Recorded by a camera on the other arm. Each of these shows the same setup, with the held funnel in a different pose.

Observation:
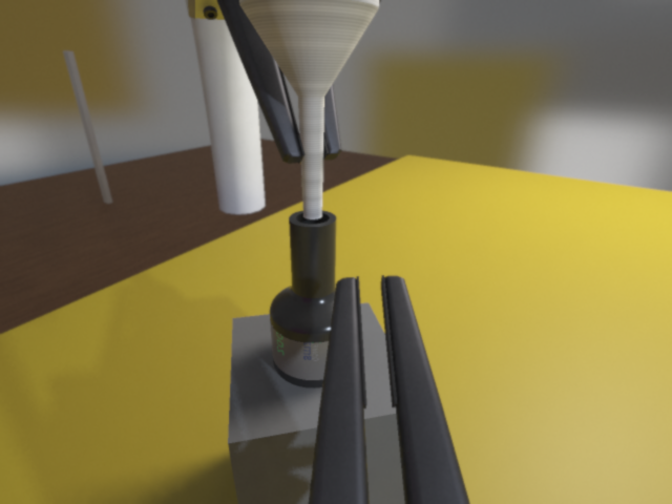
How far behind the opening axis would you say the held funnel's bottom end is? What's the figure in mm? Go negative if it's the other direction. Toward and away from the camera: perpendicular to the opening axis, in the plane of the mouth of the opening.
0.0

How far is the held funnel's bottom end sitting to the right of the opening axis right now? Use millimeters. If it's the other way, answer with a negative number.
0.0

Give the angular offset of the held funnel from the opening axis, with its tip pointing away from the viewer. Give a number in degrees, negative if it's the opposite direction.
0
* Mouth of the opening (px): [312, 217]
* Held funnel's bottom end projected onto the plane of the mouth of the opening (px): [312, 217]
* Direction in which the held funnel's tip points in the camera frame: [-0.02, 0.89, 0.45]

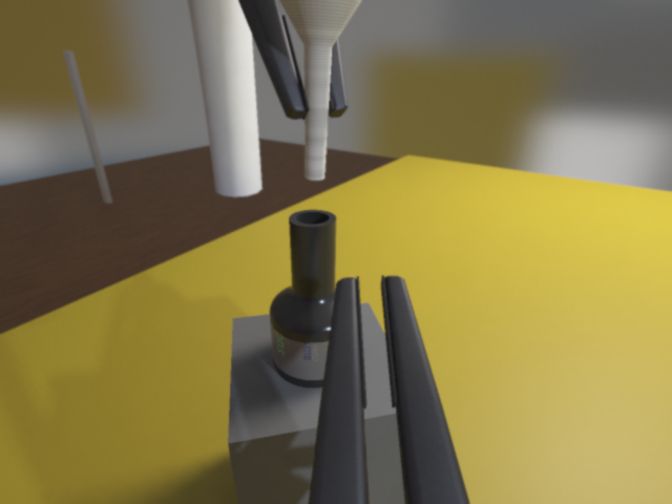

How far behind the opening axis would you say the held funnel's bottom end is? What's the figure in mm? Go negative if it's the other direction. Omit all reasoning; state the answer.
0.9

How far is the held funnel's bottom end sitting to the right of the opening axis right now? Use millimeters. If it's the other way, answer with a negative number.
0.8

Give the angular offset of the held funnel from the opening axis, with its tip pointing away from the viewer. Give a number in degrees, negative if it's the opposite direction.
3
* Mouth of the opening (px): [312, 217]
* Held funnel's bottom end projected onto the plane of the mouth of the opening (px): [315, 216]
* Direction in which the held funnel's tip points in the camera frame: [-0.05, 0.87, 0.49]

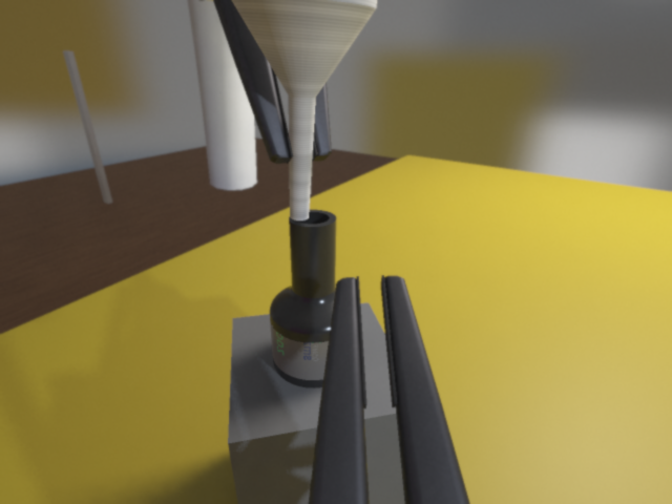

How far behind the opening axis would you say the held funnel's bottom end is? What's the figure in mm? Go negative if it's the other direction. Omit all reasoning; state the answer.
-1.7

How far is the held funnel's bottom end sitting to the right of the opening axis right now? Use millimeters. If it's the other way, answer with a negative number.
-4.4

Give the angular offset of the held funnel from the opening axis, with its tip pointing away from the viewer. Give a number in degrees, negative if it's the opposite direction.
4
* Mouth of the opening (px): [312, 217]
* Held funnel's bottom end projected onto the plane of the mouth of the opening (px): [299, 219]
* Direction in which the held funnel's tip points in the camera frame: [-0.07, 0.86, 0.50]

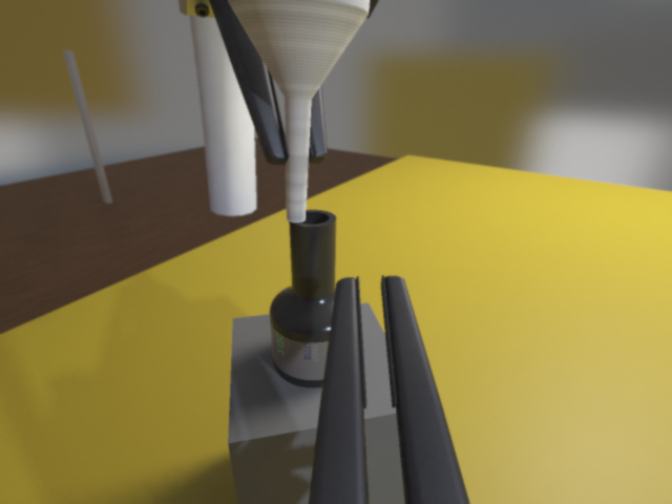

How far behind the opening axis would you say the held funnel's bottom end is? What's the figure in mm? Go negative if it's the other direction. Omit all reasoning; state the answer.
-1.8

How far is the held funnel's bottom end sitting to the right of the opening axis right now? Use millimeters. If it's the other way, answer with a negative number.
-5.5

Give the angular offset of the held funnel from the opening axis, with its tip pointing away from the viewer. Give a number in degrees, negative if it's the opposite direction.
-1
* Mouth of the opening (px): [312, 217]
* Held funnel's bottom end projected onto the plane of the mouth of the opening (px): [295, 220]
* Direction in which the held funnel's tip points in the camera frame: [-0.06, 0.90, 0.43]

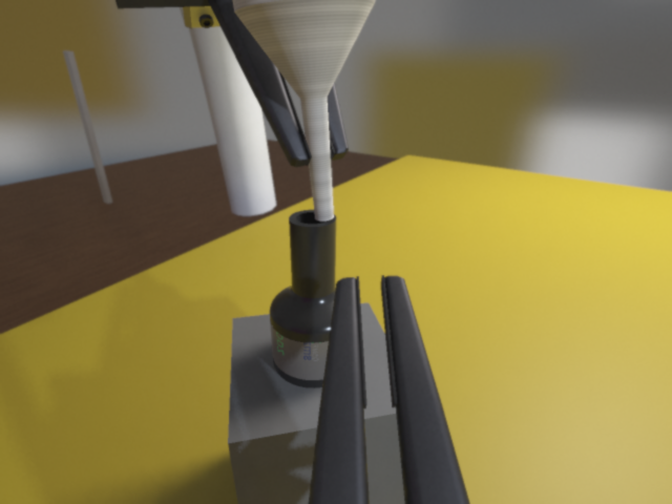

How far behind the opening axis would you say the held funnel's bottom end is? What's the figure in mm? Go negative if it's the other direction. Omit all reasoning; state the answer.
-1.3

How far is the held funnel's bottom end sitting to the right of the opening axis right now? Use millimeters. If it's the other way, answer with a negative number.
3.9

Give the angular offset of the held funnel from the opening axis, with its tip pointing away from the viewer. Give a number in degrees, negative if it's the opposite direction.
1
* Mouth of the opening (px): [312, 217]
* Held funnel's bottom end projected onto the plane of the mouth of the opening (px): [324, 219]
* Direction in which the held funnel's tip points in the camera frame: [0.07, 0.88, 0.46]

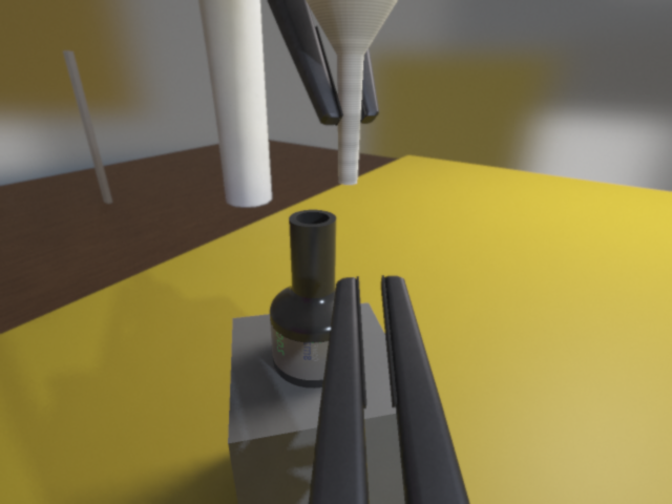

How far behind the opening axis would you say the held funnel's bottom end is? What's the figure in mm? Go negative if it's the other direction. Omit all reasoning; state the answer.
2.8

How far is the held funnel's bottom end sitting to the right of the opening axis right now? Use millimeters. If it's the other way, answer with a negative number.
11.4

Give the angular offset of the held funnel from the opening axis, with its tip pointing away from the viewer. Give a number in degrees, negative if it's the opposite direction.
-1
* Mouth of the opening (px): [312, 217]
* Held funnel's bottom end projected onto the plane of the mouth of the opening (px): [346, 215]
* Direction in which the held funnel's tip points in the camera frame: [-0.01, 0.90, 0.44]
